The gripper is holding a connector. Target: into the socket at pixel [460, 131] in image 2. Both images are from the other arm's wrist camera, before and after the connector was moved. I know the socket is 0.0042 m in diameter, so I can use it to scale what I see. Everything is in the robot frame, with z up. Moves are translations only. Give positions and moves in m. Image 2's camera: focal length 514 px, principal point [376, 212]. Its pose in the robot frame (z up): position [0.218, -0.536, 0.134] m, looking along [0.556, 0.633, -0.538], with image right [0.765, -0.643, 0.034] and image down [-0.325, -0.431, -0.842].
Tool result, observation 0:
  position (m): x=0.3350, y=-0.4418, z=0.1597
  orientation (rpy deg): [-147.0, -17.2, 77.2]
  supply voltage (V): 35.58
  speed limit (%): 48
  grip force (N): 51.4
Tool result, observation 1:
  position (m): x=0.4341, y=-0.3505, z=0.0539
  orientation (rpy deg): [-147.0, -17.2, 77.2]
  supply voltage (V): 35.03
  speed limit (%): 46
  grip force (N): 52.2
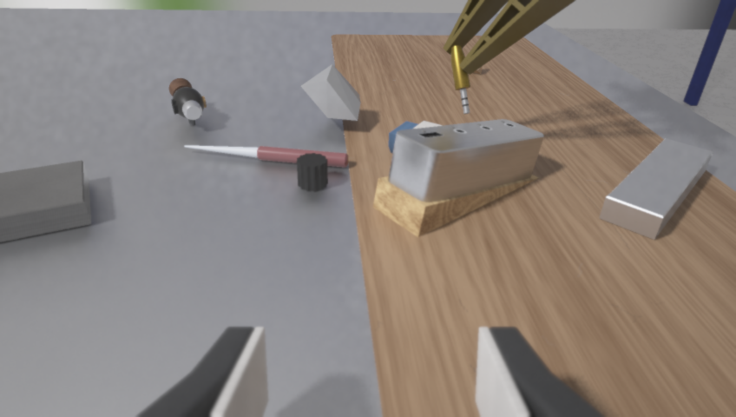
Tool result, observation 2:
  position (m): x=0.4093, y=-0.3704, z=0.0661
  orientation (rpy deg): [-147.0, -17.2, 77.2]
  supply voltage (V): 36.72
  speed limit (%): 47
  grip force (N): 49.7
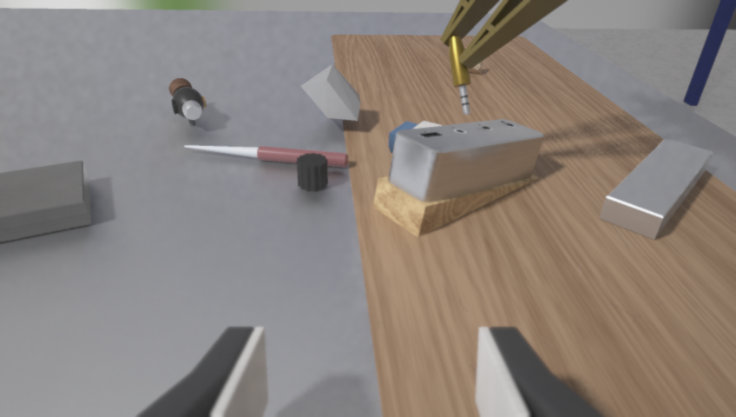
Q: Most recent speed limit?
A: 47%
